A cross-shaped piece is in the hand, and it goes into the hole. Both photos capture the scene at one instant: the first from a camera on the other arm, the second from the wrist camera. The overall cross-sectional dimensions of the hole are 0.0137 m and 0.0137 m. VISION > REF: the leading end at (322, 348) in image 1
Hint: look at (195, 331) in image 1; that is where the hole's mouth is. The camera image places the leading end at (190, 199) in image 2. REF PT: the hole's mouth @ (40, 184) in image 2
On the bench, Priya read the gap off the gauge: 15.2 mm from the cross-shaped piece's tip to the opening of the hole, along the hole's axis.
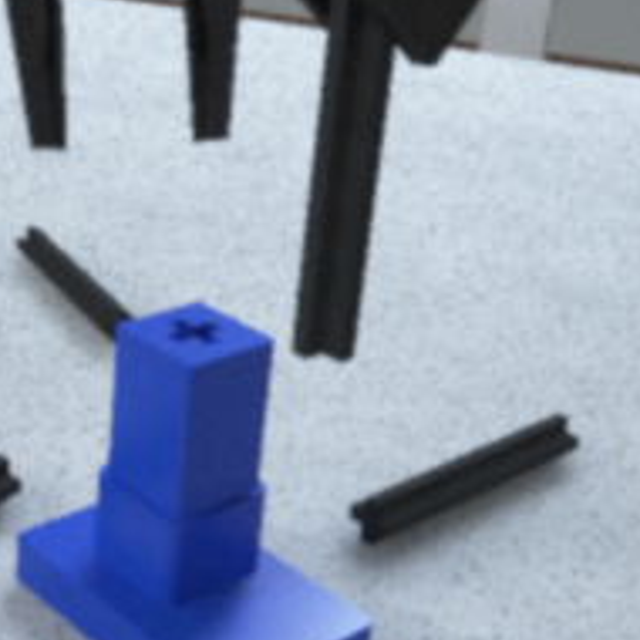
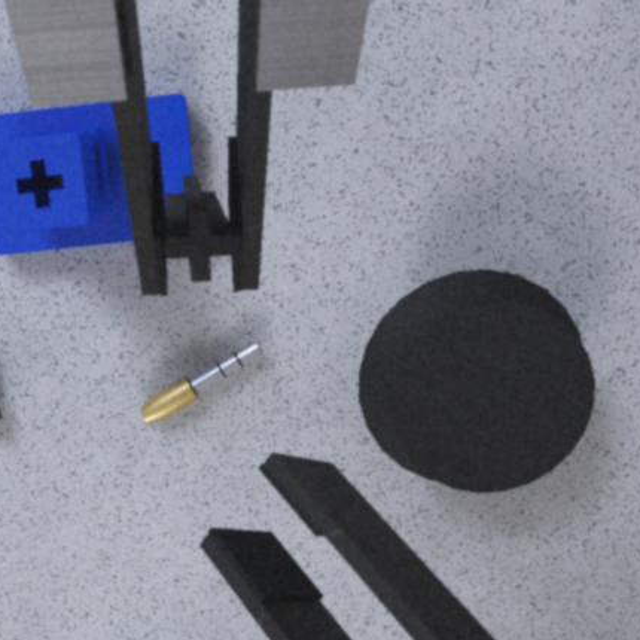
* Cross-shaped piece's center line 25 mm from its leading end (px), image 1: (337, 228)
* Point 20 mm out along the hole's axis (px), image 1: (202, 249)
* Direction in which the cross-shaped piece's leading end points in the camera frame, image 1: [-0.02, 0.91, 0.42]
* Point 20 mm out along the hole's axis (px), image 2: (29, 189)
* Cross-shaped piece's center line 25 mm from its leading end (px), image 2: (192, 209)
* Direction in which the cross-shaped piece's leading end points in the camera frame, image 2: [0.04, -0.30, 0.95]
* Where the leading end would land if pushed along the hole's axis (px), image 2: (190, 195)
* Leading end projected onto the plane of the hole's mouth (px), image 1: (313, 417)

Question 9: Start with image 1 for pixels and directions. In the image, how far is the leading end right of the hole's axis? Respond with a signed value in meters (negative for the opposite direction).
0.026

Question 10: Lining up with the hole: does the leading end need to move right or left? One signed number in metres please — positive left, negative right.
0.026

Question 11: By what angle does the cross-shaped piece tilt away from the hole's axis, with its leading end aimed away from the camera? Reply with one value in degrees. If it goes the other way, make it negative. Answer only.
1.4

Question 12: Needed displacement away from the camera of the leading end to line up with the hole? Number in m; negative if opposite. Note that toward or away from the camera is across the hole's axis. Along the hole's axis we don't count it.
0.035
